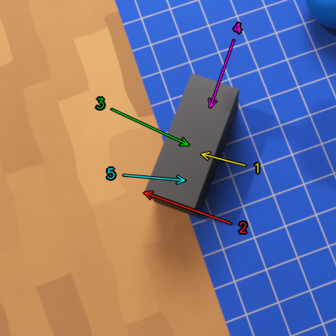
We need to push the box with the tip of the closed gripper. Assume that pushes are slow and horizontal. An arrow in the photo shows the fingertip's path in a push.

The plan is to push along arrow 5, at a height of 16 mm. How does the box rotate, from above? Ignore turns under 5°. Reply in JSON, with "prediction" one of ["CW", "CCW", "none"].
{"prediction": "CCW"}
